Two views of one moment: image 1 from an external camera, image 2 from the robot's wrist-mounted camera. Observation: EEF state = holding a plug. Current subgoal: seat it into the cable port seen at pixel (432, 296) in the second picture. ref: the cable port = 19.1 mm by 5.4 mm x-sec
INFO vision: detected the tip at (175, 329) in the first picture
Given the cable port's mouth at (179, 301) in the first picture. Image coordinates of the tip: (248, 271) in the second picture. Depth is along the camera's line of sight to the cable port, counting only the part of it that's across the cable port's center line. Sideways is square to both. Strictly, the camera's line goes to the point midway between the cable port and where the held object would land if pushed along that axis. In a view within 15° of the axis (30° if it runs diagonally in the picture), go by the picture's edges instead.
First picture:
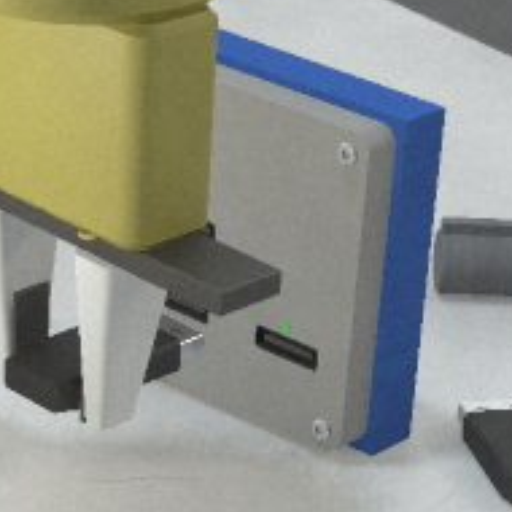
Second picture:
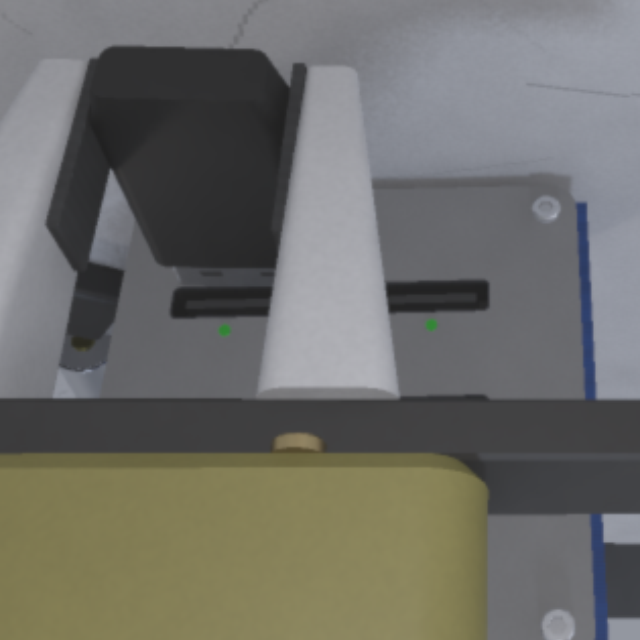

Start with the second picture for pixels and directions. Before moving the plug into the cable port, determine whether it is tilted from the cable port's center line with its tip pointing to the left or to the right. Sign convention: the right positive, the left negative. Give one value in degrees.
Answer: -4.5

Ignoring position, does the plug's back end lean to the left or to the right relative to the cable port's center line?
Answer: Right
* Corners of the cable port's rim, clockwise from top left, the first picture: (151, 279), (208, 304), (207, 324), (150, 299)
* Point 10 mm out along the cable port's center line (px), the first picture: (151, 312)
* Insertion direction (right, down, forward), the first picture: [0.62, -0.23, 0.75]
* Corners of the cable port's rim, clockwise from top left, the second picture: (377, 283), (488, 281), (487, 309), (375, 311)
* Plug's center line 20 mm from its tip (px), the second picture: (222, 194)
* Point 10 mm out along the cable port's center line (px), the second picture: (426, 269)
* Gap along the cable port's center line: 28.1 mm
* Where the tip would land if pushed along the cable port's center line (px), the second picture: (289, 349)
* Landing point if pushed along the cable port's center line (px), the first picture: (253, 298)

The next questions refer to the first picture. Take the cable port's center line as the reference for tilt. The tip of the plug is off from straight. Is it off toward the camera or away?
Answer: toward
